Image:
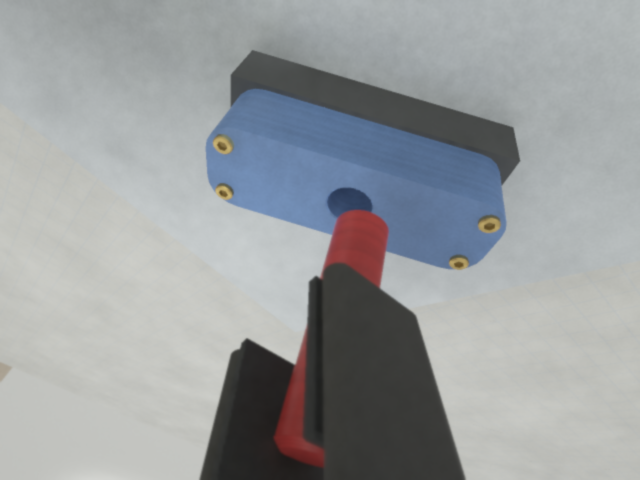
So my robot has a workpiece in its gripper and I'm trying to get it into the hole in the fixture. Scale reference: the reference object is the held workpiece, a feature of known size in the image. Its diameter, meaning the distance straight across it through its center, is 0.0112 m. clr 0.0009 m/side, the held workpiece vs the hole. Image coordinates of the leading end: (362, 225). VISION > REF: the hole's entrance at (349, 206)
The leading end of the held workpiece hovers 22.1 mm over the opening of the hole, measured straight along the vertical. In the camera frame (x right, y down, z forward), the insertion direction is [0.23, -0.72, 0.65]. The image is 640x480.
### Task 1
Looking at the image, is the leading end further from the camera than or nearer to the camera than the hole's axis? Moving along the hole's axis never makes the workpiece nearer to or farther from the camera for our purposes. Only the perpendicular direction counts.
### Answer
nearer
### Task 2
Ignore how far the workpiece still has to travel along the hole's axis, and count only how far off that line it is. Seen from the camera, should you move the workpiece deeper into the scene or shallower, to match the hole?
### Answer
Deeper
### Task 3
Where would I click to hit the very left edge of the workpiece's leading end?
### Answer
(341, 220)
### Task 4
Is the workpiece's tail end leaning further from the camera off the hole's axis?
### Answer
yes
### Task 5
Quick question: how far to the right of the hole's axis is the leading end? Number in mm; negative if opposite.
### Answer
4.2
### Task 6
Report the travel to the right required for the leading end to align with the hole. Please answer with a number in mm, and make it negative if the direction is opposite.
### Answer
-4.2
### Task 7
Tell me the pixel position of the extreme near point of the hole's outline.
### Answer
(353, 189)
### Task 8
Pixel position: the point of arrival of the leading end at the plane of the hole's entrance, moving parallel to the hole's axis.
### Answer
(376, 163)
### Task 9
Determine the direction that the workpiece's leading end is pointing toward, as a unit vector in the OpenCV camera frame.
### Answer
[0.23, -0.74, 0.63]
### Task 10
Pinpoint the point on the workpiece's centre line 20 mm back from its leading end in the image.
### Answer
(344, 307)
